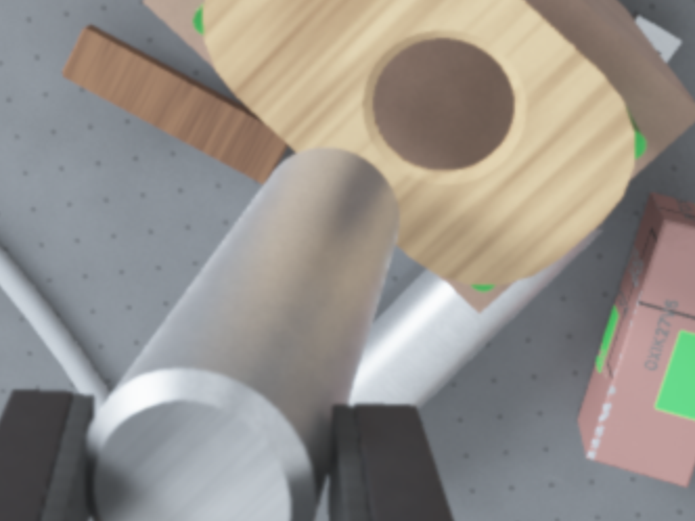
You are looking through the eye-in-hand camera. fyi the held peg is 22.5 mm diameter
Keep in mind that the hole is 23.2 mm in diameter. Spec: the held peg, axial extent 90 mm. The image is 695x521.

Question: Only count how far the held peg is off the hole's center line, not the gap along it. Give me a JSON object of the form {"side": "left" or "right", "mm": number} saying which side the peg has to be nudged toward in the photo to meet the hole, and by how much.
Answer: {"side": "right", "mm": 17}

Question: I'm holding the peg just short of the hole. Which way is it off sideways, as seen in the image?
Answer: Left.

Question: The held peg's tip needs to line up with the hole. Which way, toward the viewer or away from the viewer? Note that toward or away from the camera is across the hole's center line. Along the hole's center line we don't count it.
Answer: toward

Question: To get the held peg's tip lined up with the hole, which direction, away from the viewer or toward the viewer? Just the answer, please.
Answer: toward

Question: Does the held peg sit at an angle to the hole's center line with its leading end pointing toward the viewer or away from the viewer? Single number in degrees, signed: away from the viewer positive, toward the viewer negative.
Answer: +5

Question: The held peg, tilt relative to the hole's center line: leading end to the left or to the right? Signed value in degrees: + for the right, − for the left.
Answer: +4

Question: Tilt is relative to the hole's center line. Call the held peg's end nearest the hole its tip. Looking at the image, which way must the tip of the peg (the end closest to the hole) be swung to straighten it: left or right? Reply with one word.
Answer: left
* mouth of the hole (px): (443, 108)
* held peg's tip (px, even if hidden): (330, 212)
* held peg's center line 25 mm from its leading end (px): (305, 263)
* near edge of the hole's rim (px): (449, 39)
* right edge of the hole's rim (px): (515, 114)
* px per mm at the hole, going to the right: 6.2
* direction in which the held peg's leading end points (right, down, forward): [0.24, -0.10, 0.97]
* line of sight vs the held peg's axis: 19 degrees
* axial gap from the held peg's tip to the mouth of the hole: 9 mm
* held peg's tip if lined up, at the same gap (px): (444, 124)
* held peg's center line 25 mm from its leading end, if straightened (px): (318, 278)
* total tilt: 7 degrees
